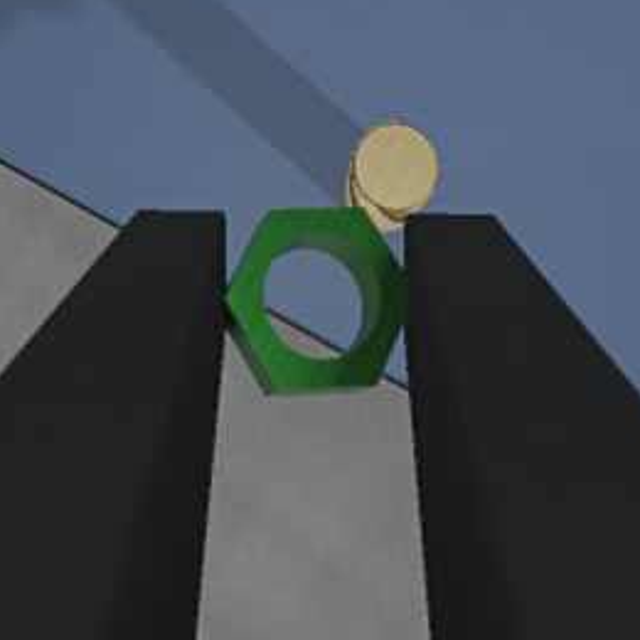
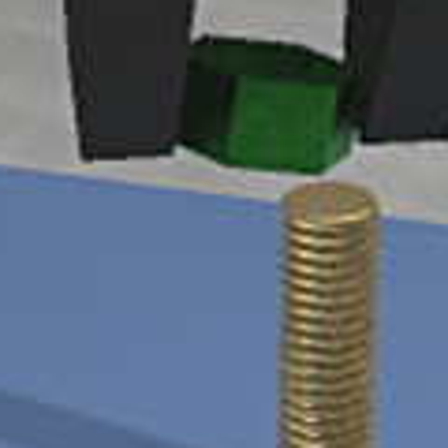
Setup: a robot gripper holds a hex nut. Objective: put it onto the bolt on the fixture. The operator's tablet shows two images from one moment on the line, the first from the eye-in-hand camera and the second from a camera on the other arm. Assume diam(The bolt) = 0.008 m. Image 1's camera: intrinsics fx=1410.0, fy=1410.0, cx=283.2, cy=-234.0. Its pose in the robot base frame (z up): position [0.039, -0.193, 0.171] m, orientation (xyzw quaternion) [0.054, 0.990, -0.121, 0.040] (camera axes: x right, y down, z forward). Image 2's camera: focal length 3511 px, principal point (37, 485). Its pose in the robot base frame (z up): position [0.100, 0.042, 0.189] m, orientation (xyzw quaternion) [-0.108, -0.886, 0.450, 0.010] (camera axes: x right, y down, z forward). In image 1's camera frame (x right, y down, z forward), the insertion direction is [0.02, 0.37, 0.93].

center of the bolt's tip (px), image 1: (395, 166)
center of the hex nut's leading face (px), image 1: (307, 307)
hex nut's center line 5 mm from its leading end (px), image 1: (318, 298)
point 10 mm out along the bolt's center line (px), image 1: (402, 153)
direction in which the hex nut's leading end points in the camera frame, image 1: [-0.15, 0.47, 0.87]
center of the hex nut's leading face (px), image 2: (255, 148)
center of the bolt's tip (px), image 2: (329, 199)
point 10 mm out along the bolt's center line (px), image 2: (331, 81)
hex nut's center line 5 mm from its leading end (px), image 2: (266, 84)
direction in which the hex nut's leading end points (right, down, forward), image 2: [-0.14, 0.93, 0.35]
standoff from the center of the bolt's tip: 9.8 mm
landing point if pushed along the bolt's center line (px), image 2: (254, 267)
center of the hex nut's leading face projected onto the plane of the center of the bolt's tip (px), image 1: (307, 308)
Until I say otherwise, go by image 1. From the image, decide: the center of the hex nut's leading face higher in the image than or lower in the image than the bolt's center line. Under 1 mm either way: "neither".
lower
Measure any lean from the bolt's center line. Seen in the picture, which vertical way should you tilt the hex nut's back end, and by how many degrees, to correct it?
Down, 6.5°
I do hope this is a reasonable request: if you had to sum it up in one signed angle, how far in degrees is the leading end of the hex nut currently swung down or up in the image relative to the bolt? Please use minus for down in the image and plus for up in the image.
-6.5°
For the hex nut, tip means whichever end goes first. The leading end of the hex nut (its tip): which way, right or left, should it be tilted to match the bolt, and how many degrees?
Right, 10.0°
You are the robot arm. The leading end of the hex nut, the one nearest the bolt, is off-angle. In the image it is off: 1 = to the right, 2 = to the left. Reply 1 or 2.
2
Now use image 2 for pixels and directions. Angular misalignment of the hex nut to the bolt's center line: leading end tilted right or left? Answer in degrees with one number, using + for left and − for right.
8.8
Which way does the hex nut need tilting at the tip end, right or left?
Right
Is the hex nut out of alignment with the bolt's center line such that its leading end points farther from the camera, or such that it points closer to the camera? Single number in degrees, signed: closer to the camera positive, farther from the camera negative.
8.2
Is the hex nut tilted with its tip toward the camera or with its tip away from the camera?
It's tilted 8.2° with its tip toward the camera.
